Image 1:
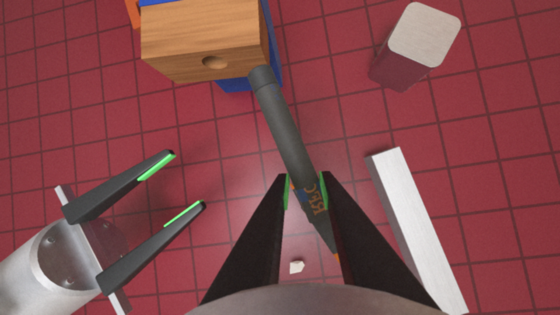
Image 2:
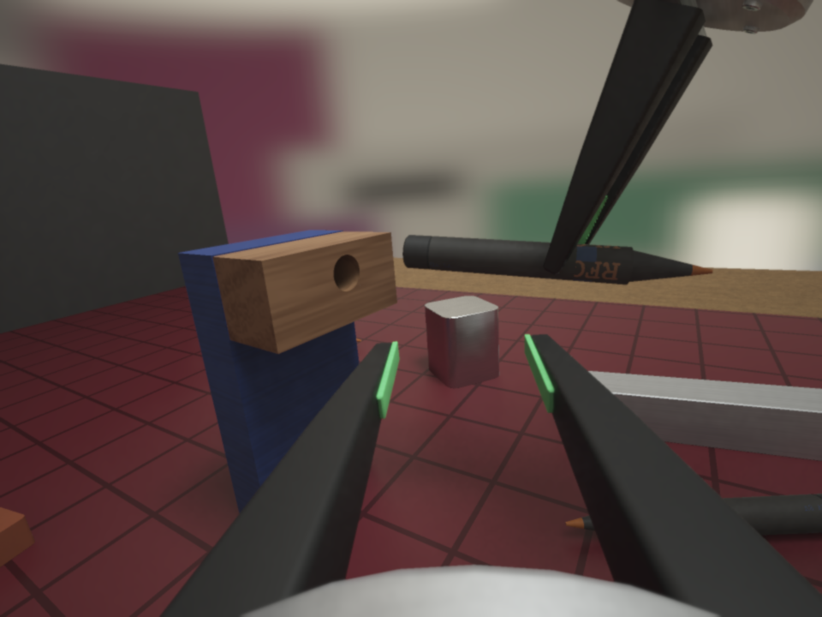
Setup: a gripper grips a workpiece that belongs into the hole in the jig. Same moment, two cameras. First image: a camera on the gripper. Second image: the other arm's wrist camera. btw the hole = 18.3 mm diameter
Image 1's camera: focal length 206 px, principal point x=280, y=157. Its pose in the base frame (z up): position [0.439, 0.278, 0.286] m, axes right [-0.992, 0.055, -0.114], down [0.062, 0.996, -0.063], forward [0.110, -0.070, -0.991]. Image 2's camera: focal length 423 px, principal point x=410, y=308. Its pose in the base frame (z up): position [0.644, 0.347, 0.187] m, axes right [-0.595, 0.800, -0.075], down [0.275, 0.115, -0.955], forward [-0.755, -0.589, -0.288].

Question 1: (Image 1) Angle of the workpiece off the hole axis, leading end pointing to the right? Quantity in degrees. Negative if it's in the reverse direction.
-20
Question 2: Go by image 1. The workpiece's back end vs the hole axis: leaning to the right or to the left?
Right
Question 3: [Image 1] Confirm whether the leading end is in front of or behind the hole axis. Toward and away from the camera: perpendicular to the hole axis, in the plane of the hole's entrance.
In front
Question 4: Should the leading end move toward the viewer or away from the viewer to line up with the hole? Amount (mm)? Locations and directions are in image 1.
Away, 15 mm
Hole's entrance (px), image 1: x=215, y=62
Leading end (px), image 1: x=258, y=71
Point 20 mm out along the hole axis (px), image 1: x=215, y=89
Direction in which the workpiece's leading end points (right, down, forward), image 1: [-0.39, -0.92, 0.02]
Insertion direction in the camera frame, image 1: [-0.05, -1.00, 0.07]
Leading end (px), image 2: x=407, y=251
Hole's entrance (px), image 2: x=347, y=273
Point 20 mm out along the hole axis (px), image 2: x=377, y=275
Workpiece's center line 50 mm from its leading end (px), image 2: x=501, y=257
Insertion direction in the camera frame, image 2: [-0.80, -0.11, 0.59]
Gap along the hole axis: 13 mm
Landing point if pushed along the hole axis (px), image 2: x=388, y=250
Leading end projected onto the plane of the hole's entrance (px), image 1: x=257, y=53
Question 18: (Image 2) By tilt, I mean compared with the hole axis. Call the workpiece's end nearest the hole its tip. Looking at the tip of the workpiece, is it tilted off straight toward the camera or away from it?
Toward
